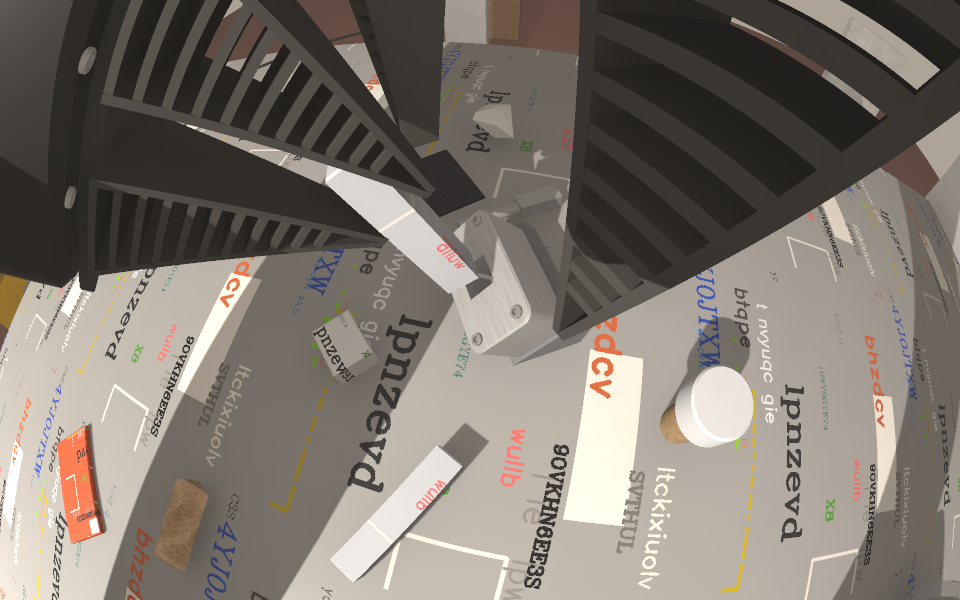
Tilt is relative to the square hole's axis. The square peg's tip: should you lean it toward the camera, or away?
toward
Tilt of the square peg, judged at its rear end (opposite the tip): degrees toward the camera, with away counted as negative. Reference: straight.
5.4°
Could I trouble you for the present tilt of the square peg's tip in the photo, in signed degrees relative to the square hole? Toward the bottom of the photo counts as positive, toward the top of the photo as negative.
+19.0°
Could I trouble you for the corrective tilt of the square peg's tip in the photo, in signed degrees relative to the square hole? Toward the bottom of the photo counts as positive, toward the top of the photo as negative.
-19.0°
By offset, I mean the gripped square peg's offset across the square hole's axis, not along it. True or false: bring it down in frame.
False
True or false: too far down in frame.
True
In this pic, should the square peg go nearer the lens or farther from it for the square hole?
Farther
